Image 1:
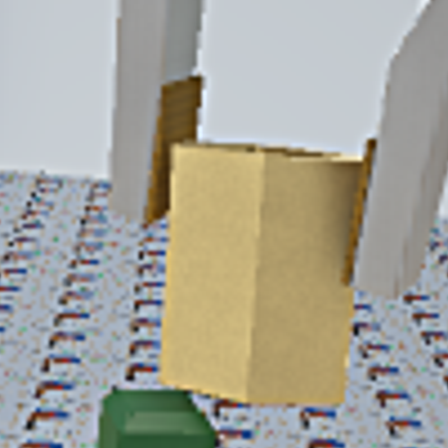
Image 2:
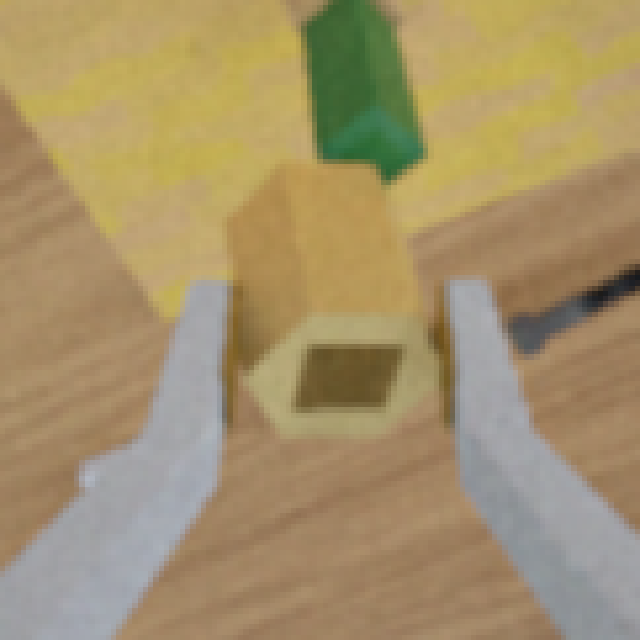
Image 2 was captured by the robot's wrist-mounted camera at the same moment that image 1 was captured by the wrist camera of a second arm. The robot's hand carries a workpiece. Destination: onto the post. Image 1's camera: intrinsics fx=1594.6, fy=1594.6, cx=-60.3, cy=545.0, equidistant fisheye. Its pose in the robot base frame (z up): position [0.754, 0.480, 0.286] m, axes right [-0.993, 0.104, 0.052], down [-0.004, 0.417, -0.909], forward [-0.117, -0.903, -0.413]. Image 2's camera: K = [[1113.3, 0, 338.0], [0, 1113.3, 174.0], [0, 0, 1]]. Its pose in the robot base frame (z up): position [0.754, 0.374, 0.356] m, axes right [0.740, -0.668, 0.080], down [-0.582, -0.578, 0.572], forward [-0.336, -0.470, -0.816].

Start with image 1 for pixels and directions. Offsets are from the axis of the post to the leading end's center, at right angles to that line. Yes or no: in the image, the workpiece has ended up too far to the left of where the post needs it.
No
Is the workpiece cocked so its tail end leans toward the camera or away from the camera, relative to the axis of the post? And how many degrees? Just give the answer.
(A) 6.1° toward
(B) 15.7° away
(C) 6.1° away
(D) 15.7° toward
C
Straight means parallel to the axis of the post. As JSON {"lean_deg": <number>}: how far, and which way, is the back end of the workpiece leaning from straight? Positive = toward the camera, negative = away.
{"lean_deg": -6.1}
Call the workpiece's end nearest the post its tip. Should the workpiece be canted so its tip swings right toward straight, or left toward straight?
Left
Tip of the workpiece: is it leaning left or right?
Right.
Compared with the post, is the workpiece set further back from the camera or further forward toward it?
Further back
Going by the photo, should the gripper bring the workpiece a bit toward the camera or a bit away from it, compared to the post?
A bit toward the camera, 4.4 mm.
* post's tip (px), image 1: (159, 400)
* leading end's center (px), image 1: (254, 384)
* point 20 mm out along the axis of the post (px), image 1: (175, 248)
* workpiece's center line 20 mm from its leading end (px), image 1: (266, 230)
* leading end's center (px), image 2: (314, 223)
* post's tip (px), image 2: (373, 162)
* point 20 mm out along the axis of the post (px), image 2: (389, 247)
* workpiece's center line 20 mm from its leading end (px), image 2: (335, 320)
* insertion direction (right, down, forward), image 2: [-0.08, -0.57, 0.82]
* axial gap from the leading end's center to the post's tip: 2.3 mm
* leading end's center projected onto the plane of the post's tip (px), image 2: (313, 214)
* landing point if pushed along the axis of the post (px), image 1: (252, 401)
